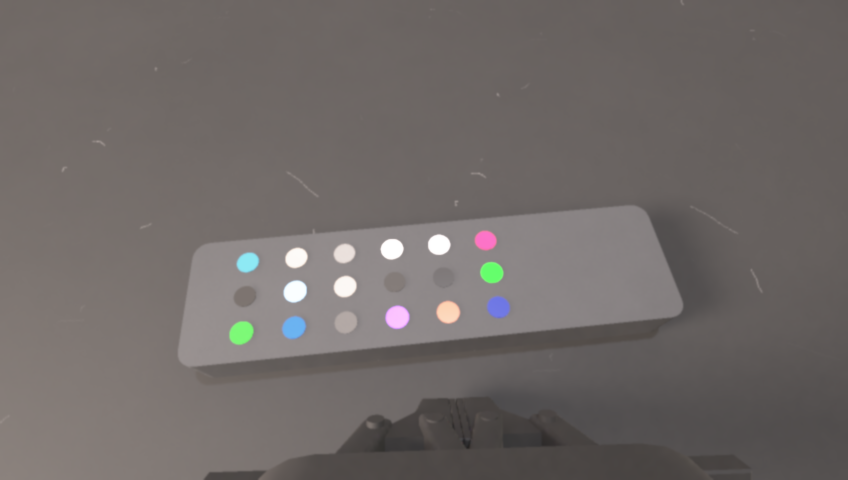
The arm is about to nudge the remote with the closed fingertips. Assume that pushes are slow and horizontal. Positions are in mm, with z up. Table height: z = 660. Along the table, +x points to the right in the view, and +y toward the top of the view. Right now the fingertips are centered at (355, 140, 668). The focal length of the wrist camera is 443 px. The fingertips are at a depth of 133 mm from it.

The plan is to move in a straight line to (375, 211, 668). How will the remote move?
It slides, and turns counterclockwise by about 30° (seen from above).

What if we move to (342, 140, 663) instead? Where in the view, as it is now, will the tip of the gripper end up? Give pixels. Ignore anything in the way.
(414, 422)

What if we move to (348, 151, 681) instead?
(435, 374)
